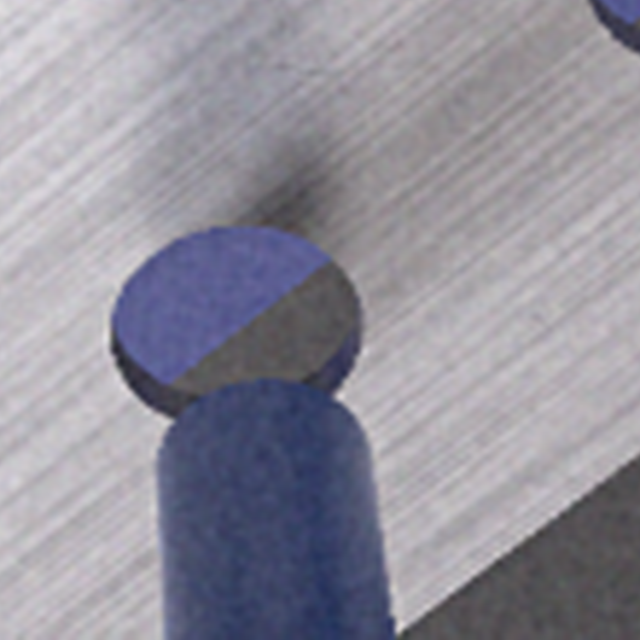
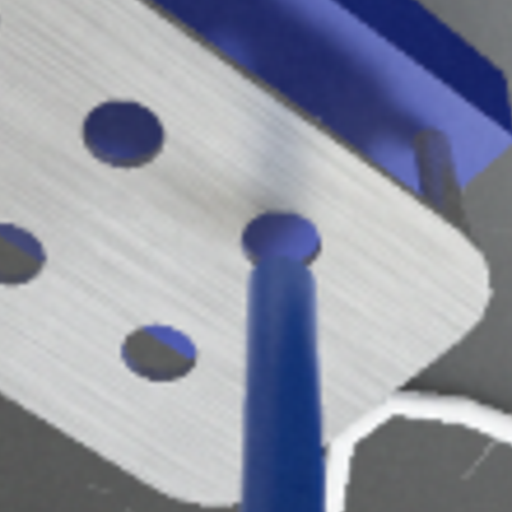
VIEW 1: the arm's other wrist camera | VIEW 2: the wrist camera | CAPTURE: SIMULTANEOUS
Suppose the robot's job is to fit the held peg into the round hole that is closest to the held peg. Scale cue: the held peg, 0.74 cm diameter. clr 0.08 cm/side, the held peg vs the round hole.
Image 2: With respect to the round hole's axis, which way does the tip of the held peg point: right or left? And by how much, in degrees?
0 degrees
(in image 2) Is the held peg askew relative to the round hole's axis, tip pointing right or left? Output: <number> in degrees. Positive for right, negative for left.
0
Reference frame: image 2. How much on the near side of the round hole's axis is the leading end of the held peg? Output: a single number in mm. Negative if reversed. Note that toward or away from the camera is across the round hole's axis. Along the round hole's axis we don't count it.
1
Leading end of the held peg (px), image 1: [264, 468]
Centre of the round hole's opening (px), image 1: [236, 330]
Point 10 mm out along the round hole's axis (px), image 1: [254, 533]
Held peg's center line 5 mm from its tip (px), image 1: [274, 576]
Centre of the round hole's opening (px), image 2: [280, 243]
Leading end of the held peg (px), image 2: [281, 283]
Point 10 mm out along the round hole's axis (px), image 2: [281, 310]
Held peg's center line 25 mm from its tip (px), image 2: [283, 492]
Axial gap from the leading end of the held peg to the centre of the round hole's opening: 7 mm
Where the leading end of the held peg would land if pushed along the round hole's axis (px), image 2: [281, 239]
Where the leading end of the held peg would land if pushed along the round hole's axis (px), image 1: [252, 333]
